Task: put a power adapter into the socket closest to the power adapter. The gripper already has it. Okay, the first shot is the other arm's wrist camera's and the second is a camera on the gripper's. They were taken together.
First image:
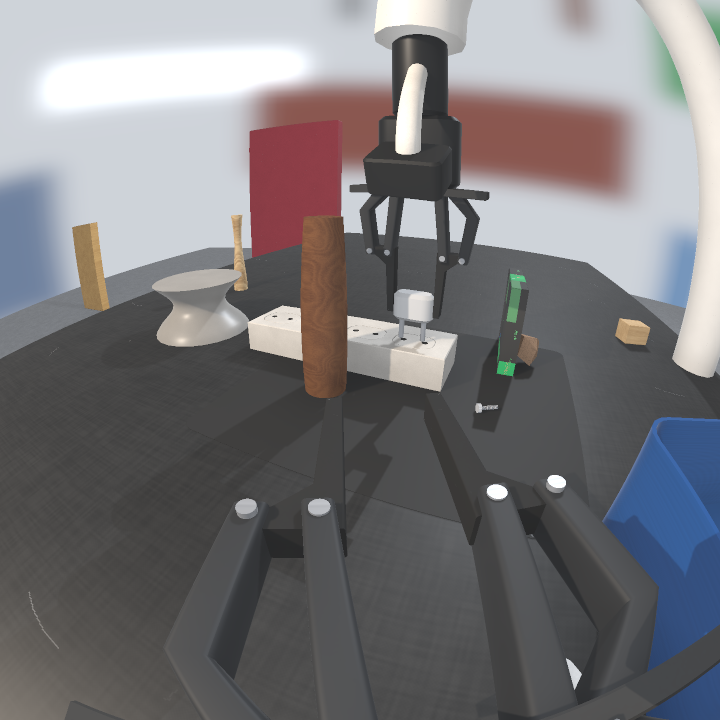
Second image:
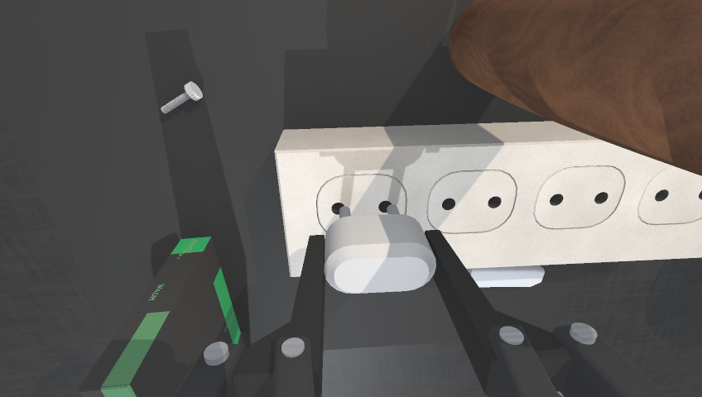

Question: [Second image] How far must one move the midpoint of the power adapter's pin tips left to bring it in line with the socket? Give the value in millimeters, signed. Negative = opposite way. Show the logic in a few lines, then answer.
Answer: Tip at (368, 209), socket at (361, 207)
Gap along the axis ≈ 1.2 mm
Pushed straight in, it lands at (368, 208)
Its miss has a component of 6.1 px right
Scale that way ≈ 2.48 px/mm
Offset = 6.1 / 2.48 = 2.5 mm
So: +2.5
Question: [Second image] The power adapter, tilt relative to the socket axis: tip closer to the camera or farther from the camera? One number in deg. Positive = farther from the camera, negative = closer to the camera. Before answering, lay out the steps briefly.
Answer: If it were straight, the power adapter would be seen about 30° from end-on
It's seen about 29° from end-on
Its rear end leans 30 - 29 = 1° closer to the camera, so its tip points farther from the camera
So: +1
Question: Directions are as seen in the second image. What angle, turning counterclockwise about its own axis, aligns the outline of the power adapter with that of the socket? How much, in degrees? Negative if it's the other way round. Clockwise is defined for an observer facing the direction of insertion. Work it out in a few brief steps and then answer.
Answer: Across its tip, its midline runs from (339, 210) to (397, 208)
Matched to the socket, that would run from (339, 210) to (397, 208)
So it's rolled about 0°
So: 0
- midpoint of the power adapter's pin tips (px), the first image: (411, 339)
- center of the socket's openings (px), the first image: (414, 341)
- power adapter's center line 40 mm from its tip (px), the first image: (414, 294)
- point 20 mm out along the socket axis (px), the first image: (415, 318)
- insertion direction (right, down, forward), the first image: [-0.02, 0.90, 0.43]
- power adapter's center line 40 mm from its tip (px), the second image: (381, 272)
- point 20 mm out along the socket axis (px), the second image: (366, 234)
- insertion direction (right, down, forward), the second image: [-0.05, -0.46, 0.89]
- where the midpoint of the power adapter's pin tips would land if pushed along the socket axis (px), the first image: (411, 340)
